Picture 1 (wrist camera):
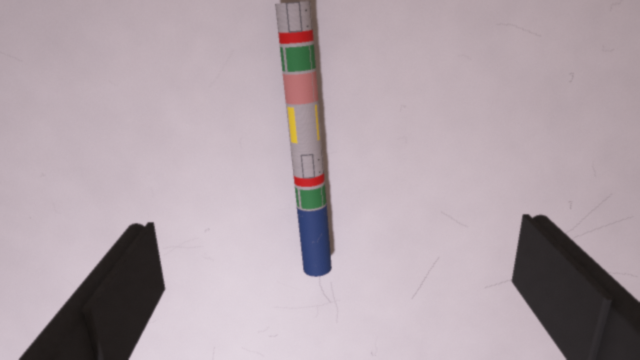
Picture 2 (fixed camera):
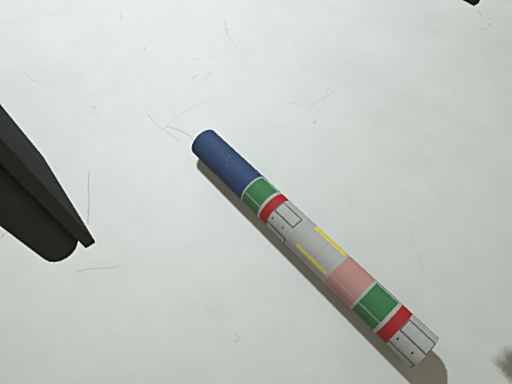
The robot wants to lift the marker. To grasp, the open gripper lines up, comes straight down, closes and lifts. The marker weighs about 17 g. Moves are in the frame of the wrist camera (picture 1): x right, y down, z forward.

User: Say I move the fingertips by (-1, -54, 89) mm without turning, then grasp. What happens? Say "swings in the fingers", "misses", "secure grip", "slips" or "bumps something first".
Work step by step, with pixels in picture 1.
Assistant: Open fingertips: (222, 119) and (437, 115)
Their height above the table: 2 mm
Way in: clear.
The fingers overlap it by 14 mm from their tips.
Width at the pads: 17 mm
Once gripped, the pads press on it head-on.
Weight: about 17 g
Center of mass: (306, 151), 16 mm horizontally from the middle of where it's gripped
The pads can hold that.
Answer: secure grip

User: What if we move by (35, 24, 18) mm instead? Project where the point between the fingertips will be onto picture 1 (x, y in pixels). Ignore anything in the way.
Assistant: (436, 314)

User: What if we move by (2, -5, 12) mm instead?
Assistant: (341, 232)

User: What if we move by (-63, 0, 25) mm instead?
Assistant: (160, 241)

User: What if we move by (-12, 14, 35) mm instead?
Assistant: (304, 274)
